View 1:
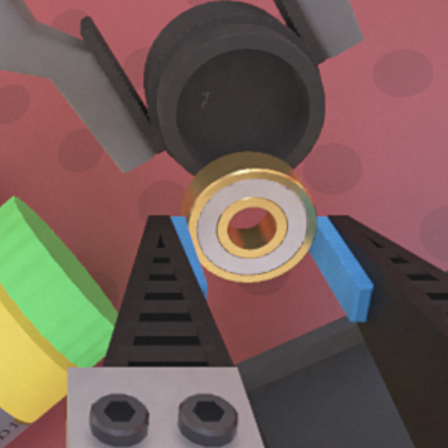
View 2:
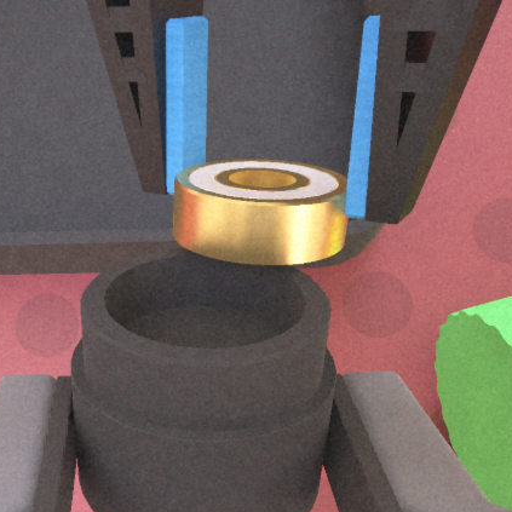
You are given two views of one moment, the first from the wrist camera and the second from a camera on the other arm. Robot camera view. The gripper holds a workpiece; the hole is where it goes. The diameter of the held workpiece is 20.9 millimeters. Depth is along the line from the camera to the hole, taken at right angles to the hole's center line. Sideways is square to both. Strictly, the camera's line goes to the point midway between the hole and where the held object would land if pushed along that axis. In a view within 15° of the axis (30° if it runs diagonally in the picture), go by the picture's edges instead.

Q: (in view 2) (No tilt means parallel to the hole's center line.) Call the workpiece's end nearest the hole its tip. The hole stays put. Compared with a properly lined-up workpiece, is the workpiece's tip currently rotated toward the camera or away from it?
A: The tip is rotated 4.3° toward the camera.
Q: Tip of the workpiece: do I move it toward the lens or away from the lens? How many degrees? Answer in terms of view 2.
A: Away from the lens, 4.3°
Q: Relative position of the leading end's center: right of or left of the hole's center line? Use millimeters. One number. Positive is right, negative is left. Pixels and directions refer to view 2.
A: 5.7
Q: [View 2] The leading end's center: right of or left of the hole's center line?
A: right
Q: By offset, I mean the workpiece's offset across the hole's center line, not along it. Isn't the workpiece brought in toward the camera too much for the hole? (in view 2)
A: No
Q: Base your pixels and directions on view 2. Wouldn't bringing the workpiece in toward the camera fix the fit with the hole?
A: Yes
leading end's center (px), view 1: (243, 208)
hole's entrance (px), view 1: (242, 113)
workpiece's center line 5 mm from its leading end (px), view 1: (249, 222)
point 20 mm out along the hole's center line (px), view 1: (267, 154)
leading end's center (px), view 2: (257, 234)
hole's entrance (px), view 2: (203, 296)
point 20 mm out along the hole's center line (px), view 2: (211, 106)
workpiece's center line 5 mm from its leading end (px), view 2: (260, 194)
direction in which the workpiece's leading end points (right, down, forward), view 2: [0.00, 0.88, 0.47]
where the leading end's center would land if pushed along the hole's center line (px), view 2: (256, 241)
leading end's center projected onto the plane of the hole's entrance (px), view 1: (242, 206)
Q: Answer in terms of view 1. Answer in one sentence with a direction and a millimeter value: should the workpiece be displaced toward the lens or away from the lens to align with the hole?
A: It should be displaced 15.0 mm toward the lens.
